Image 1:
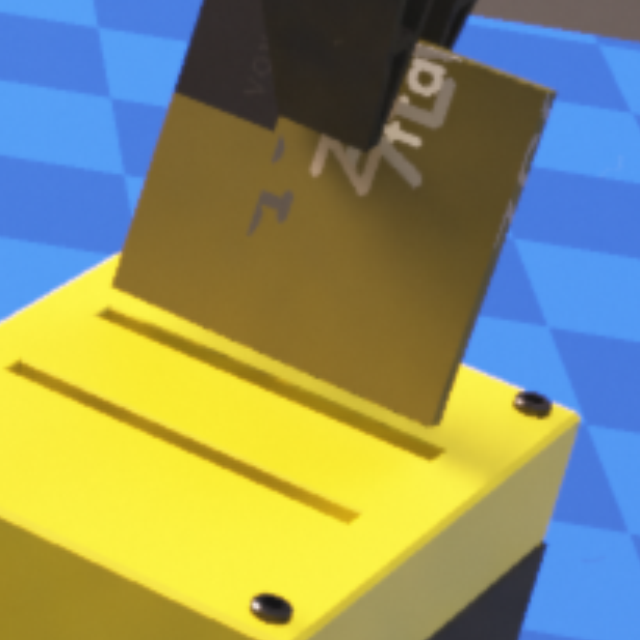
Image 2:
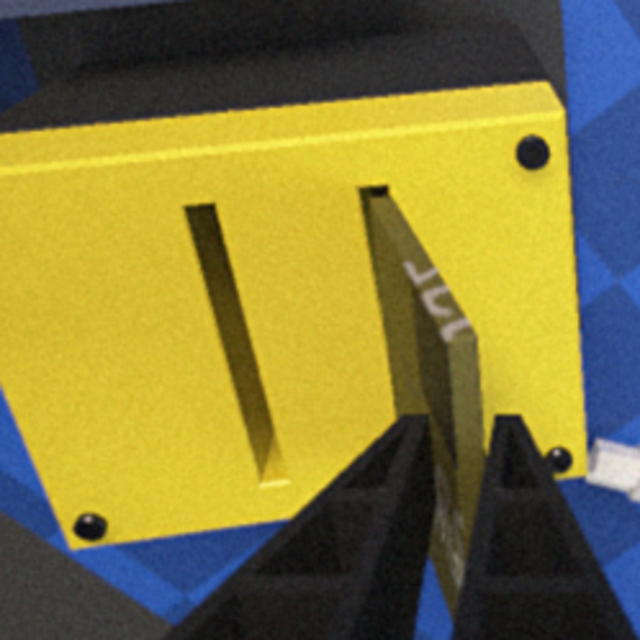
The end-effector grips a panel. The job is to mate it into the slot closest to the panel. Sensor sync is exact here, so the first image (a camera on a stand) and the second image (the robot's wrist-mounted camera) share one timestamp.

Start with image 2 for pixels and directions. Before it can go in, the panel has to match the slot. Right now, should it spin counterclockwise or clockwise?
counterclockwise
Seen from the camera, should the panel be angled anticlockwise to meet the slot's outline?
Yes
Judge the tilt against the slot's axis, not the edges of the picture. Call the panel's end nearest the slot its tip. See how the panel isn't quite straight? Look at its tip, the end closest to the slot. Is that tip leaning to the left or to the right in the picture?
Left
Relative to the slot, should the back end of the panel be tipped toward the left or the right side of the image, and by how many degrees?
Toward the left side, 11 degrees
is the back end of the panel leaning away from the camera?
no
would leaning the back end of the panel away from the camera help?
yes
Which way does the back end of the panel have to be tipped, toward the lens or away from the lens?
Away from the lens
